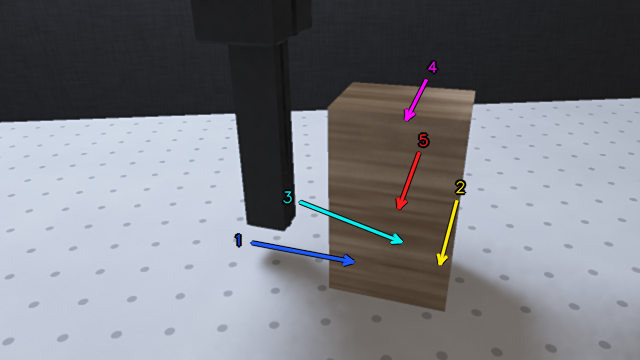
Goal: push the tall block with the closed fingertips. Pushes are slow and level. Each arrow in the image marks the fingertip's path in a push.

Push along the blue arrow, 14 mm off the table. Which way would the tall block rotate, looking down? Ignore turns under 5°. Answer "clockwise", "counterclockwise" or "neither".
counterclockwise
